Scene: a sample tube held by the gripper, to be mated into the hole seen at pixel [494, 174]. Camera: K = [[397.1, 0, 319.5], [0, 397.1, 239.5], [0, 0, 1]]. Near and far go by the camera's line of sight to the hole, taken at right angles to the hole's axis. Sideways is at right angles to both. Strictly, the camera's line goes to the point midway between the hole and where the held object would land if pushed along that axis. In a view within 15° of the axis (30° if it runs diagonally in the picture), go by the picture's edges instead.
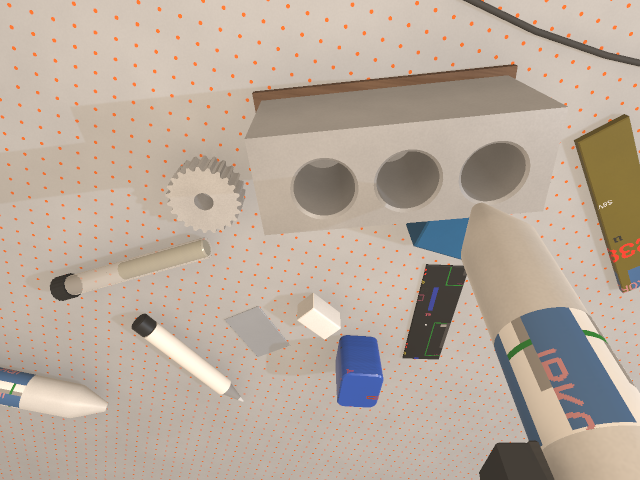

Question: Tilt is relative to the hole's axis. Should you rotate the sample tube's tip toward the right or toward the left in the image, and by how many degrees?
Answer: Toward the left, 5.4°
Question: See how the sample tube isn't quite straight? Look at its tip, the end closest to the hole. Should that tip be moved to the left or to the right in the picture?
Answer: Left
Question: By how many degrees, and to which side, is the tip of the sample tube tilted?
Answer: 5.4° to the right
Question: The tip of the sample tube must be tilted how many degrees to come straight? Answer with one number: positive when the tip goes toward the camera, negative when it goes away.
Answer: -4.1°
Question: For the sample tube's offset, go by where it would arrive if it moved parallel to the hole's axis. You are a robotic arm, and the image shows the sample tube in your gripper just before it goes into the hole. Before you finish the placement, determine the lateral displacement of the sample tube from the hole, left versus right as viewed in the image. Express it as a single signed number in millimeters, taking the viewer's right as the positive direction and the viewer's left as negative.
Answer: -11.7 mm
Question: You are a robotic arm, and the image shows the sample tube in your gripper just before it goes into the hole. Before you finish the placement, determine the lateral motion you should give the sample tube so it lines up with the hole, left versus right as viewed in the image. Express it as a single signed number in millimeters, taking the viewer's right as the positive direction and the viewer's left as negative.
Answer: +11.7 mm
